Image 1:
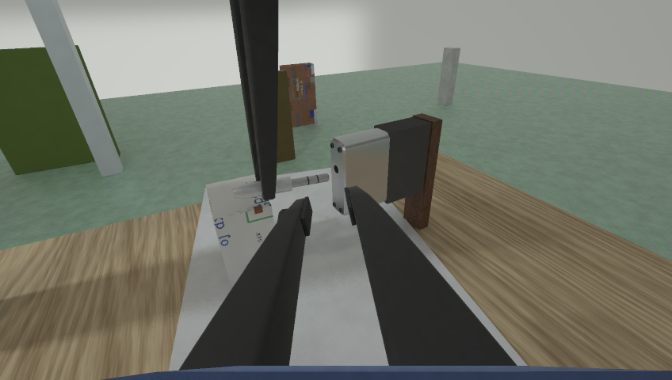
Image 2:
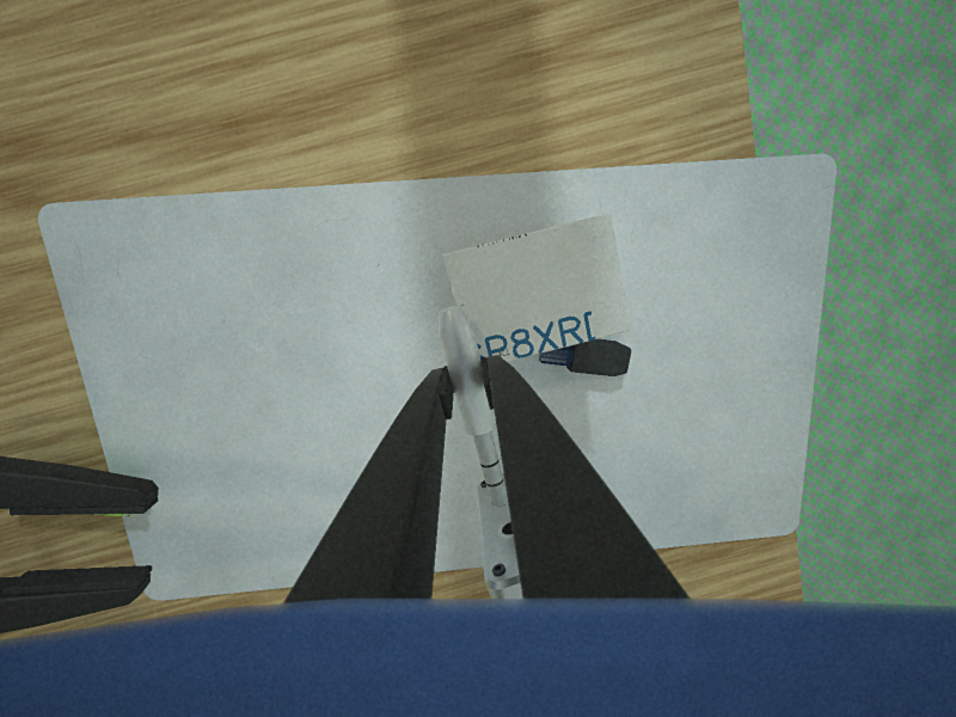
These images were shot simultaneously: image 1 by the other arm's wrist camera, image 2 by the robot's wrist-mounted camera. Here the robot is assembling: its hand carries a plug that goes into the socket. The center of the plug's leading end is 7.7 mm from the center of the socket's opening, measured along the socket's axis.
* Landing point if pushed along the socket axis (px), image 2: x=507, y=521

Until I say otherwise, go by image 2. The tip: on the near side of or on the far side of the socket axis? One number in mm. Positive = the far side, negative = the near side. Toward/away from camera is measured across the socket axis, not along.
4.4
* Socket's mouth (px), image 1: x=336, y=169

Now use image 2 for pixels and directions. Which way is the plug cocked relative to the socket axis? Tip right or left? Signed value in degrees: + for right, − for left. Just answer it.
-6

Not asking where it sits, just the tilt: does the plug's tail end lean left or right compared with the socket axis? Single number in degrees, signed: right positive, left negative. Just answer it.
6
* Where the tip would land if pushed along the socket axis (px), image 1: x=336, y=174
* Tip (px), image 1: x=328, y=177
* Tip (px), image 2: x=500, y=503
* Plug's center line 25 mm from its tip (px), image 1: x=296, y=182
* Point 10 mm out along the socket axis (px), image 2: x=501, y=503
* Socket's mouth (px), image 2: x=511, y=528
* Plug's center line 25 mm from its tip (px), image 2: x=484, y=440

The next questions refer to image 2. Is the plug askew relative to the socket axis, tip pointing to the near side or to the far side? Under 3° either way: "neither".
Far side

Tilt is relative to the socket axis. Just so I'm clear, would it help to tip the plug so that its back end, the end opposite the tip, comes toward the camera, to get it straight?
No

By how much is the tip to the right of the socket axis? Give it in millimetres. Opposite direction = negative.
-0.3
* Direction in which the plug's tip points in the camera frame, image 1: [0.91, -0.17, 0.38]

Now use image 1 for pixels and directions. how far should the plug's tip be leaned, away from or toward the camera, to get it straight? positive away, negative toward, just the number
+4°

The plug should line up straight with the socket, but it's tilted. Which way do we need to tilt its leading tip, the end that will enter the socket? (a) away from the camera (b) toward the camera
a
